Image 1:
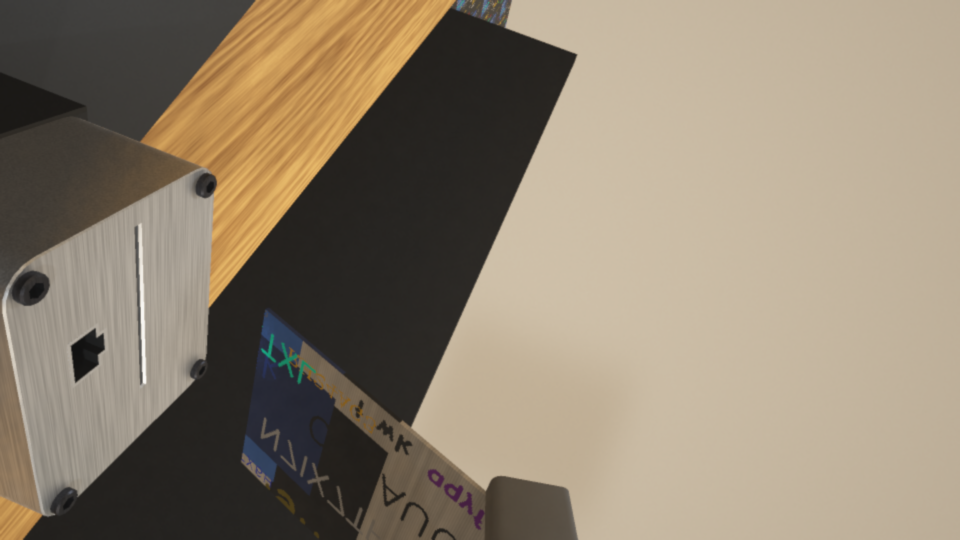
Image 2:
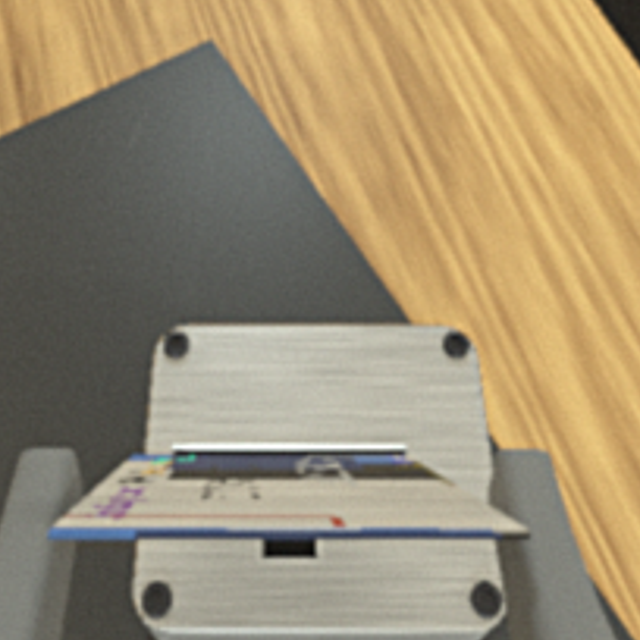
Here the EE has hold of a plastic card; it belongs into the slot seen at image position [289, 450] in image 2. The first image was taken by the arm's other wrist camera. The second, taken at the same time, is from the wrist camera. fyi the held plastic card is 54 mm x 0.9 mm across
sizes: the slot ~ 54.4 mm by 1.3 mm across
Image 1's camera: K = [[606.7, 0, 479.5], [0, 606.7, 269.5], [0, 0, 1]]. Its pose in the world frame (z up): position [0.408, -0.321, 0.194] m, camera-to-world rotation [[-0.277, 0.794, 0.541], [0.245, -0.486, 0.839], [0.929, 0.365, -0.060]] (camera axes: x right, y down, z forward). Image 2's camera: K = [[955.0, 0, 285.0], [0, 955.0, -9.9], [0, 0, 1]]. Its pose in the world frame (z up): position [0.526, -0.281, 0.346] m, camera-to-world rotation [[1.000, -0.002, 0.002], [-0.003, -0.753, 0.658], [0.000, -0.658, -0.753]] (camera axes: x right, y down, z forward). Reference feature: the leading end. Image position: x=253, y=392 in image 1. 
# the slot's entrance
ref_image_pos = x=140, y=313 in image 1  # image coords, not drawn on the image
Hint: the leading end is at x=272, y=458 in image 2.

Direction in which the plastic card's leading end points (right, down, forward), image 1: [-0.78, -0.54, 0.33]
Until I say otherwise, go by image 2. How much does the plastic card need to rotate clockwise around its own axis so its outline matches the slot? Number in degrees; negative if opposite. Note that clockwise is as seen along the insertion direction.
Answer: 0
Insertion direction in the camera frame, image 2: [0.00, 0.66, 0.75]
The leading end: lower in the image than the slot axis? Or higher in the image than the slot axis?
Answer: Lower
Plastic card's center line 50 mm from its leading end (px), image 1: x=407, y=535
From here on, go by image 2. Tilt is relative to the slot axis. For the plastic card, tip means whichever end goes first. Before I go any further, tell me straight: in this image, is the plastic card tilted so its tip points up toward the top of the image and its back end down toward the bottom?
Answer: Yes
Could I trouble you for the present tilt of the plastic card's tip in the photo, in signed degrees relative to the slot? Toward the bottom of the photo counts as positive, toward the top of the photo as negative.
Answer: -20°
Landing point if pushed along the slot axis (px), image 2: x=274, y=508
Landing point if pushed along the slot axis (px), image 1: x=104, y=330
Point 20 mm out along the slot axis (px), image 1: x=209, y=341
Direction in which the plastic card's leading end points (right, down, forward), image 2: [-0.04, 0.36, 0.93]
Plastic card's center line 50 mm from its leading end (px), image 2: x=280, y=492
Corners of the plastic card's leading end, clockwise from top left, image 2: x=141, y=454, x=402, y=455, x=402, y=461, x=140, y=460
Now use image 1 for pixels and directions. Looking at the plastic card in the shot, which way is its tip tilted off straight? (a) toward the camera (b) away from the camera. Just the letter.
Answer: b
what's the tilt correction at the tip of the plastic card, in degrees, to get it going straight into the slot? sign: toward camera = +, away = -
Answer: +12°
